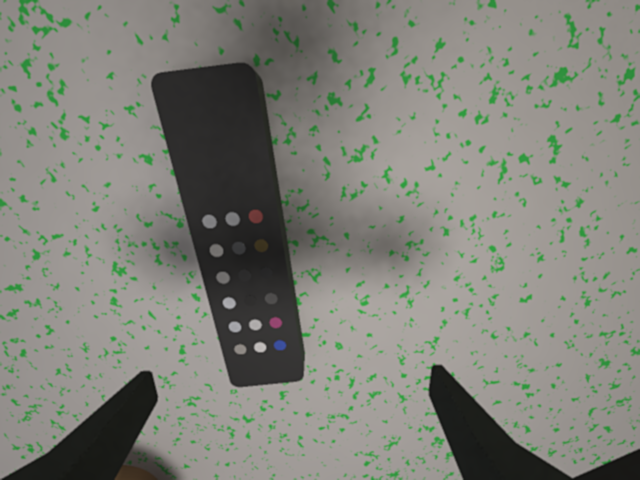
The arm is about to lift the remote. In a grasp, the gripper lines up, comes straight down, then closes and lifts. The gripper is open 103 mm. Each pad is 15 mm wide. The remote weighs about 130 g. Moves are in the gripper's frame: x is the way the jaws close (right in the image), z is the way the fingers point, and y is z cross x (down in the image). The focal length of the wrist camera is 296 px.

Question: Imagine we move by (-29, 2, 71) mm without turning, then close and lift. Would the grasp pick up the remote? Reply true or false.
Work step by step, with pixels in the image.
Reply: Open fingertips: (167, 295) and (338, 292)
Their height above the table: 8 mm
Way in: clear.
The fingers overlap it by 11 mm from their tips.
Width at the pads: 48 mm
Once gripped, the pads press on it about 5° from head-on.
Weight: about 130 g
Center of mass: (244, 248), 29 mm horizontally from the middle of where it's gripped
The pads can hold that.
Answer: true

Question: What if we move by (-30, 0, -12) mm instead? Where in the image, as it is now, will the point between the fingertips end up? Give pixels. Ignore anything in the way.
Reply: (202, 411)

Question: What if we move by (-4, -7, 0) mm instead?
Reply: (282, 366)

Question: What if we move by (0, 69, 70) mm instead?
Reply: (304, 381)

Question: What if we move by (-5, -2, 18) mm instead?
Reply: (285, 345)

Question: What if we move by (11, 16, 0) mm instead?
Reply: (323, 413)

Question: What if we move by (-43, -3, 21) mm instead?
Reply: (198, 340)
